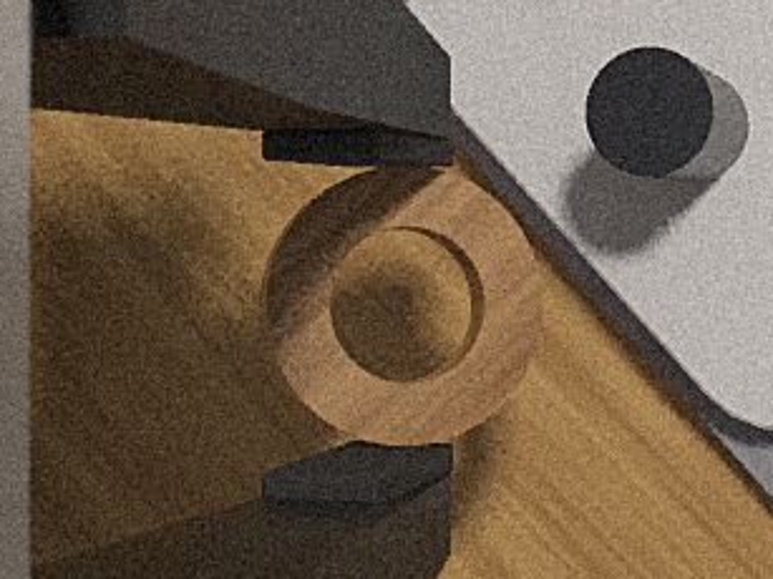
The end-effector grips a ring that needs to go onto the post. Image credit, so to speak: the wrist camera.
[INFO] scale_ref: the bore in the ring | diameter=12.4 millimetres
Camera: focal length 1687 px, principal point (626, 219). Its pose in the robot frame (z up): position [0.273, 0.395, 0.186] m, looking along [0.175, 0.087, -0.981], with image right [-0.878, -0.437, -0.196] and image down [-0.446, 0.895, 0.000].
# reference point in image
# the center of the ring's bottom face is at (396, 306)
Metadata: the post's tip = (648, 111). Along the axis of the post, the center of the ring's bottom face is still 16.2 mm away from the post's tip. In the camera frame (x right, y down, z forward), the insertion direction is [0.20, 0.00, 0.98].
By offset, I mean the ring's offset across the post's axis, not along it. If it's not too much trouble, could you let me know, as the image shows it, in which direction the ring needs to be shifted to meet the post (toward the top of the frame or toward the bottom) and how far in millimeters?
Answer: Toward the top of the frame, 17 mm
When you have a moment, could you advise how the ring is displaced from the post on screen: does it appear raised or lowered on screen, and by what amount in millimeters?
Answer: Lowered, 17 mm
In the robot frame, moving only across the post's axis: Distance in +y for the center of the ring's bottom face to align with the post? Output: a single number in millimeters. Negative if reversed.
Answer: -23
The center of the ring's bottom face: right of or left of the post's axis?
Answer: left
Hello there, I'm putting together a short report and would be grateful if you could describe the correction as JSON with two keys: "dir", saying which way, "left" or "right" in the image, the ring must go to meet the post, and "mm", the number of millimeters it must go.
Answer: {"dir": "right", "mm": 18}
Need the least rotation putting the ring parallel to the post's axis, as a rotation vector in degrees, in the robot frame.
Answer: [-18, 25, 0]
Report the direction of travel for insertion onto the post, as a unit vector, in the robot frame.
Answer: [0.00, 0.00, -1.00]
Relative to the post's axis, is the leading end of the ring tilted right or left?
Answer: left
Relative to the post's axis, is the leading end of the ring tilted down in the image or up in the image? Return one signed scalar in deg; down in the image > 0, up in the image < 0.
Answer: 4
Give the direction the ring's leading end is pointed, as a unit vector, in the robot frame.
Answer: [0.42, 0.29, -0.86]
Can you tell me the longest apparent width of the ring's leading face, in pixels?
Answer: 272 px
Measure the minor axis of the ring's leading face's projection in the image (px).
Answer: 267 px
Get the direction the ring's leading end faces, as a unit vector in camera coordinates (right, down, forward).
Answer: [-0.33, 0.07, 0.94]
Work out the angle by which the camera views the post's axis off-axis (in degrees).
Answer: 11 degrees
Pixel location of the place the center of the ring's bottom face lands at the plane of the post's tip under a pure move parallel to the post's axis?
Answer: (455, 297)
